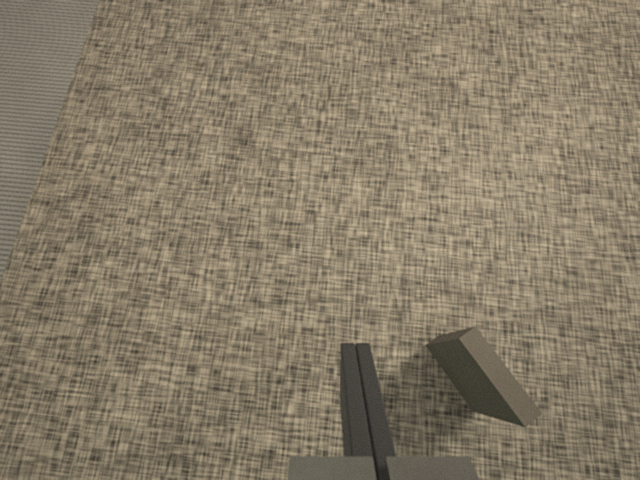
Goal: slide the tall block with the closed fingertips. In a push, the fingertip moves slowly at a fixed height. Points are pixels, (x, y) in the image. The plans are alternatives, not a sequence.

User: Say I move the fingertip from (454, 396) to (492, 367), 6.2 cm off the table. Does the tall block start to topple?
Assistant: Yes.

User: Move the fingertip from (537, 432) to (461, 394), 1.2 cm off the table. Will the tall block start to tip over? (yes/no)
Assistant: no
